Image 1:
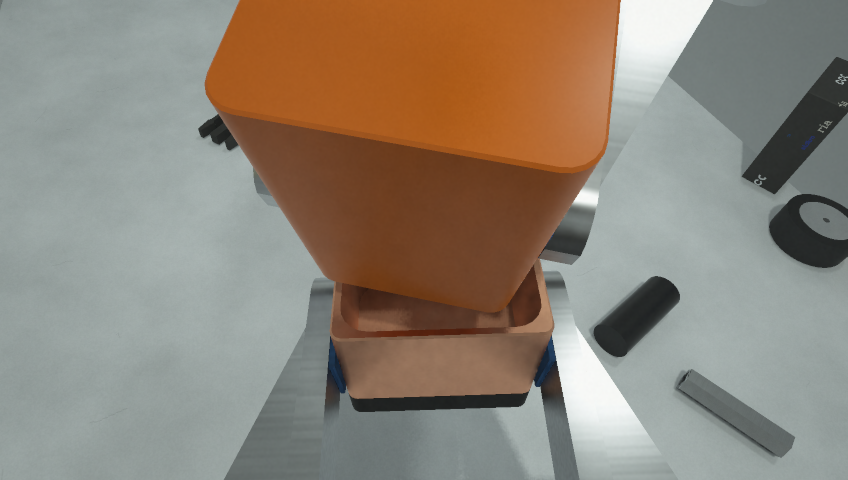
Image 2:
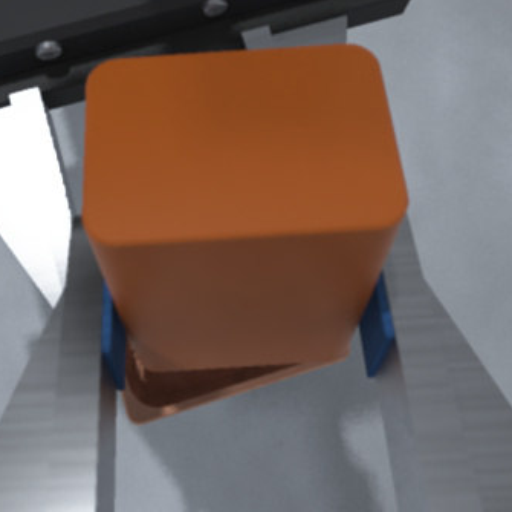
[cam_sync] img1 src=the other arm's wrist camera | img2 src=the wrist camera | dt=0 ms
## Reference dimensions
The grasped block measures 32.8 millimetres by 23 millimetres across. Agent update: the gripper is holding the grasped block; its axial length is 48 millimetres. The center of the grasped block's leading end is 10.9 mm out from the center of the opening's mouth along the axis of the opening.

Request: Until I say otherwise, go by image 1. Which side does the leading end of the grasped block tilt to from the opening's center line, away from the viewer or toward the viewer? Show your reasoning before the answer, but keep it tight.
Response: Leading end at x=424, y=234
30 mm back along its center line: x=422, y=140
If it were straight, that would be at x=422, y=83
The difference has a component of 46.6 px toward the viewer
At about 4.98 px/mm, that's 46.6 / 4.98 = 9.4 mm
Its back end leans asin(9.4 / 30) = 18° that way, so its leading end points away from the viewer
=> away

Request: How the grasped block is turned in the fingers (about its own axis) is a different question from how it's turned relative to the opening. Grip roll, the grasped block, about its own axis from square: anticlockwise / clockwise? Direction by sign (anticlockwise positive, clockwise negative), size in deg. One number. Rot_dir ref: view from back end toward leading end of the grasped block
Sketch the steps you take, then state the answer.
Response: Across its leading end, its midline runs from x=333, y=216 to x=517, y=252
Square in the fingers, that would run from x=333, y=215 to x=517, y=252
So it's rolled about 0°
=> 0

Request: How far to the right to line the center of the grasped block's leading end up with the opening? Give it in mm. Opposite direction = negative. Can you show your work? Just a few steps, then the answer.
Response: Leading end at x=424, y=234, opening at x=438, y=267
Gap along the axis ≈ 10.9 mm
Pushed straight in, it lands at x=424, y=270
Its miss has a component of 14.2 px to the left
Scale that way ≈ 5.22 px/mm
Offset = 14.2 / 5.22 = 2.7 mm
=> +2.7

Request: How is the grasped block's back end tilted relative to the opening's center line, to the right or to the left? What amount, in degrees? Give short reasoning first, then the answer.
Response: Leading end at x=424, y=234
30 mm back along its center line: x=422, y=140
If it were straight, that would be at x=422, y=83
The difference has a component of 1.8 px to the right
At about 8.14 px/mm, that's 1.8 / 8.14 = 0.2 mm
Its back end leans asin(0.2 / 30) = 0° that way
=> 0°

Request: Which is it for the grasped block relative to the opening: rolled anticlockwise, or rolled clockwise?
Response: clockwise

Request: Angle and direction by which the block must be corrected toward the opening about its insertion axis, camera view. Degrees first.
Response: 14° counterclockwise

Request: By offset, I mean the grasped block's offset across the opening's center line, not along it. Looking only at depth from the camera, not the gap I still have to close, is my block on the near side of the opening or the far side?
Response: It's on the near side.

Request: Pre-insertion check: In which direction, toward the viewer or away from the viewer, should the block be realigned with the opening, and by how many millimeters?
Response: Away from the viewer, 0.8 mm
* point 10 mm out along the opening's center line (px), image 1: x=439, y=234
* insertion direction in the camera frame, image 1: [0.01, 0.63, 0.78]
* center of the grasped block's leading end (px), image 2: x=238, y=294
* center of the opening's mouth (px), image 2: x=218, y=305
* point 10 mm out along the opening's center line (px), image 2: x=222, y=303
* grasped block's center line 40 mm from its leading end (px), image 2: x=238, y=171
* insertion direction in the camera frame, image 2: [-0.04, 0.23, 0.97]
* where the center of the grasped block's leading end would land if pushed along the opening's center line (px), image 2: x=232, y=297

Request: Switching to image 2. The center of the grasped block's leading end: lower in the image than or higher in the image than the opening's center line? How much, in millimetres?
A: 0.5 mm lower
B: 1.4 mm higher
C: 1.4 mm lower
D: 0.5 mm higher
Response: B

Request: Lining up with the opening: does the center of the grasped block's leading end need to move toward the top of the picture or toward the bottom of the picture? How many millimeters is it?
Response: down, 1.4 mm

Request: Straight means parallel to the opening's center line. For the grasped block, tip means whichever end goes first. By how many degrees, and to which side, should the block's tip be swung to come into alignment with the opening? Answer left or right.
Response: 5 degrees, left

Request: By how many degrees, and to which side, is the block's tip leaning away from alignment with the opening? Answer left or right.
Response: 5 degrees, right
